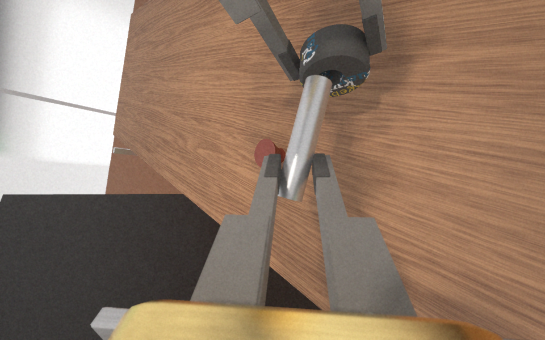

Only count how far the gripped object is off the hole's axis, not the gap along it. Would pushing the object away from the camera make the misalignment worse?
No
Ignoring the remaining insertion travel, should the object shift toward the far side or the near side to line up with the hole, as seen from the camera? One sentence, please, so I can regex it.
It should shift toward the far side.
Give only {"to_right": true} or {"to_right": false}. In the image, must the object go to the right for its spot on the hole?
{"to_right": true}
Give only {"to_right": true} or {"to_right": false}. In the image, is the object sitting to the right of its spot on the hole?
{"to_right": false}
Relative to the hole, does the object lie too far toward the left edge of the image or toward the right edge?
It lies too far toward the left edge.
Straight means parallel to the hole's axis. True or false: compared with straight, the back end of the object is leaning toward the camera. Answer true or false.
false
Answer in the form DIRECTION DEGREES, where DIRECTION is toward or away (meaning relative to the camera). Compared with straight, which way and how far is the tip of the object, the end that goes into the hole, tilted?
toward 8
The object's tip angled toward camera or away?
toward
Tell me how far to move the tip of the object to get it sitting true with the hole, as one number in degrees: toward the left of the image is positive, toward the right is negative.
14°
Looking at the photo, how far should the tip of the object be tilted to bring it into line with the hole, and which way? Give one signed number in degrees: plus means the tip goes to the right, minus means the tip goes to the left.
-14°
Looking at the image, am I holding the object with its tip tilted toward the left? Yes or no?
No
